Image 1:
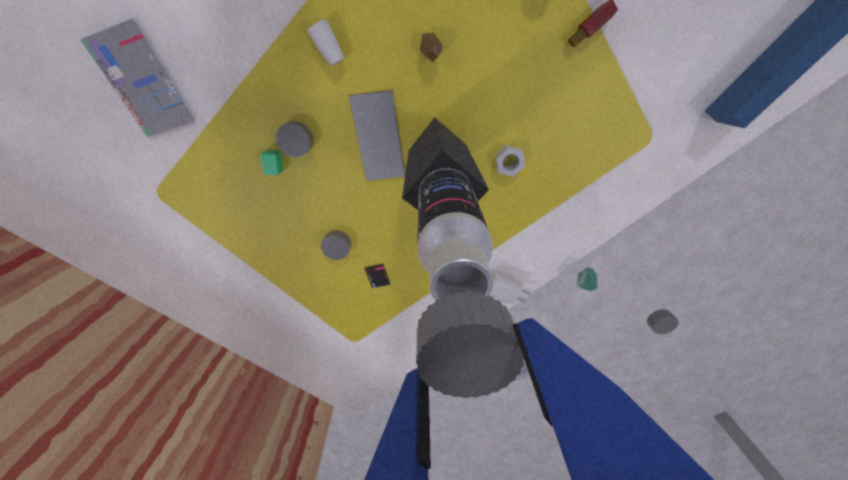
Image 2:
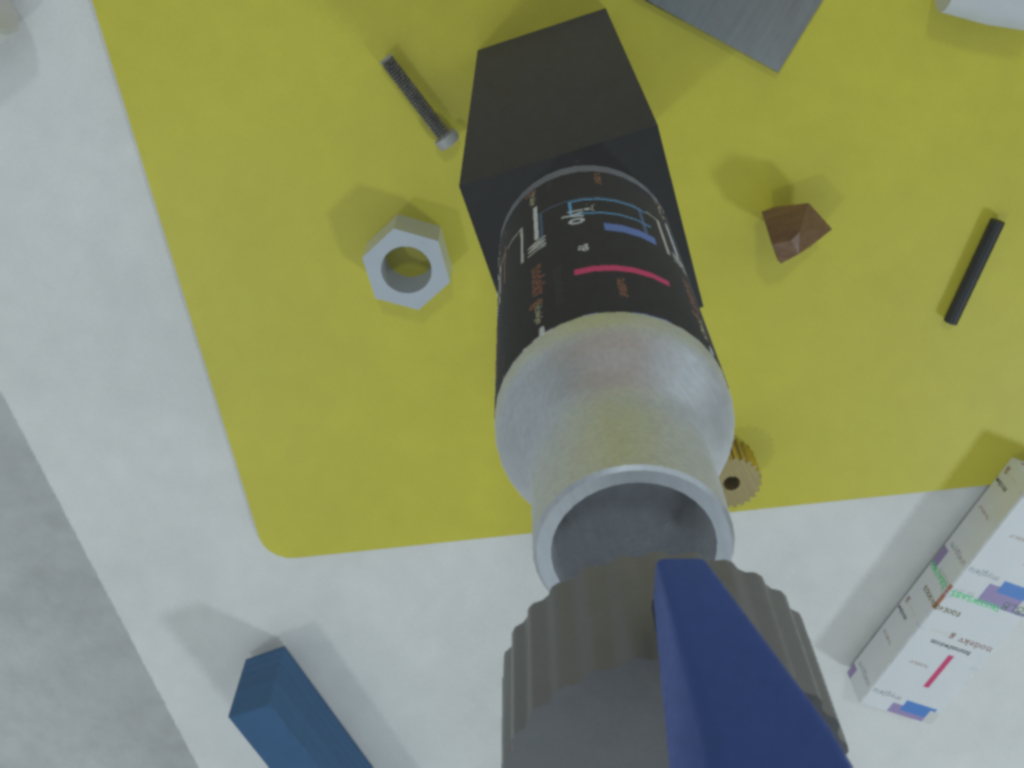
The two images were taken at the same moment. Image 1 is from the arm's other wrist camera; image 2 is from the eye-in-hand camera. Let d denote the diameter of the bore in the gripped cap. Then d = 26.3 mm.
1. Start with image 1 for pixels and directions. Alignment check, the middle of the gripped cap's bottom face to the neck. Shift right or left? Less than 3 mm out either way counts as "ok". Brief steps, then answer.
Leading end at (464, 329), neck at (461, 286)
Gap along the axis ≈ 22.3 mm
Pushed straight on, it lands at (458, 288)
Its miss has a component of 3.7 px left
Scale that way ≈ 2.55 px/mm
Offset = 3.7 / 2.55 = 1.5 mm
Answer: ok
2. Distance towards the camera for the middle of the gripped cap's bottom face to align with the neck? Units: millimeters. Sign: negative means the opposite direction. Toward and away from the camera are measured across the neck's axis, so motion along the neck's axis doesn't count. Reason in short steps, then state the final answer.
Image 1: leading end at (464, 329), neck at (461, 286)
Image 2: leading end at (656, 673), neck at (633, 551)
Let g be the gap along the axis, d the offset away from image 1's camera, and s the offset to the right in image 1
s ≈ -1.4 mm
In image 1 it looks 14.2 mm out along the axis: 0.61 g + 0.79 d + 0.01 s = 14.2
In image 2 it looks 12.8 mm out along the axis: 0.63 g - 0.42 d + 0.65 s = 12.8
Solving: g = 22.3 mm, d = 0.8 mm
Answer: 0.8
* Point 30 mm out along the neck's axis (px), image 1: (471, 345)
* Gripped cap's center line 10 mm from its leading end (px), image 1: (468, 353)
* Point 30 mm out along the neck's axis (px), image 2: (664, 741)
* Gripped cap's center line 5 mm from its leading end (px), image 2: (662, 710)
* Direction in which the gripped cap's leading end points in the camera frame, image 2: [0.00, -0.49, 0.87]
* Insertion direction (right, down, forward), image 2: [0.00, -0.49, 0.87]
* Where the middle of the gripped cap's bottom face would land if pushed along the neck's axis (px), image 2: (634, 541)
